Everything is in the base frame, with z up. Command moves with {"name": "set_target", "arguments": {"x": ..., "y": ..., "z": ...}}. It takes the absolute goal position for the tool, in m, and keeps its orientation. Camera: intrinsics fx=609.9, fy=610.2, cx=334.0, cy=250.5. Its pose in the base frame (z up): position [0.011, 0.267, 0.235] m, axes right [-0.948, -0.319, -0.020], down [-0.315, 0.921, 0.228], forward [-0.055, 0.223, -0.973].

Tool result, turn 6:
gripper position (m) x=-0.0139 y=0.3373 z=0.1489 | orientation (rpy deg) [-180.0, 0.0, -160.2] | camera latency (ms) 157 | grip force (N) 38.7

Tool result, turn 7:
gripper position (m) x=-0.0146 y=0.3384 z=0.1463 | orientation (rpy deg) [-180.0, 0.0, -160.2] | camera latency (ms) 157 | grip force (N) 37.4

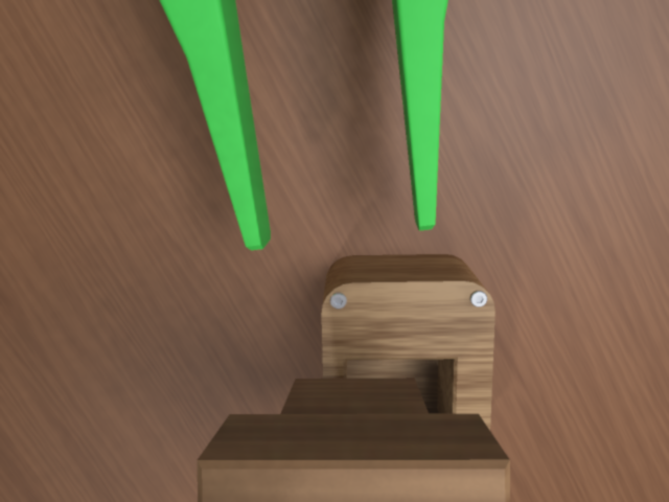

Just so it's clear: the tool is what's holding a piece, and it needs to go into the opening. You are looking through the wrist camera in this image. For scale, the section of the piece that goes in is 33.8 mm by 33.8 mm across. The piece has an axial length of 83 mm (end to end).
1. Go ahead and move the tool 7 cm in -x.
{"name": "set_target", "arguments": {"x": -0.0846, "y": 0.3384, "z": 0.1463}}
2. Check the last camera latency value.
157 ms
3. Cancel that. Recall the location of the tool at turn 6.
x=-0.0139 y=0.3373 z=0.1489
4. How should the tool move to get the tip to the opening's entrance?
{"name": "set_target", "arguments": {"x": -0.0305, "y": 0.3386, "z": 0.1208}}
